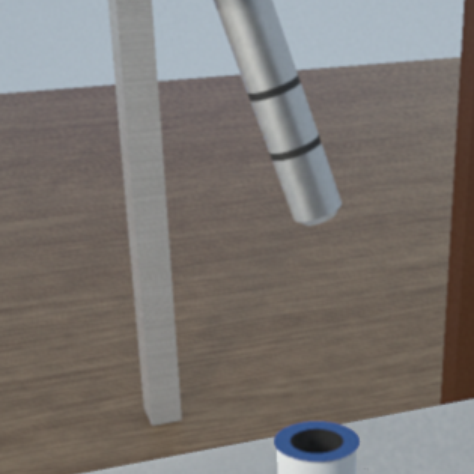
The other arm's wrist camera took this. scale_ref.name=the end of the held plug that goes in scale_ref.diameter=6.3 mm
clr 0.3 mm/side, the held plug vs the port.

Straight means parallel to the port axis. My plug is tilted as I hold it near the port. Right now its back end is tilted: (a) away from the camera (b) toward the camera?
b
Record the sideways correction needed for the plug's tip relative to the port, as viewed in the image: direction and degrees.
Left, 19°
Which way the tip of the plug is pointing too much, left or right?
It points too much to the right.
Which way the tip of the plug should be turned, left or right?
It should be turned to the left.
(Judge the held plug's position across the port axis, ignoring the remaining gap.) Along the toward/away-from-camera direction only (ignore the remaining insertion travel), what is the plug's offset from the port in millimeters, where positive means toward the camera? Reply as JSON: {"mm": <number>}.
{"mm": -7.4}
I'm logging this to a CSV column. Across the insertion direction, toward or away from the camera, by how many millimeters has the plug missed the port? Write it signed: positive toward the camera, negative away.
-7.4
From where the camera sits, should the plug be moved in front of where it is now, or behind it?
in front
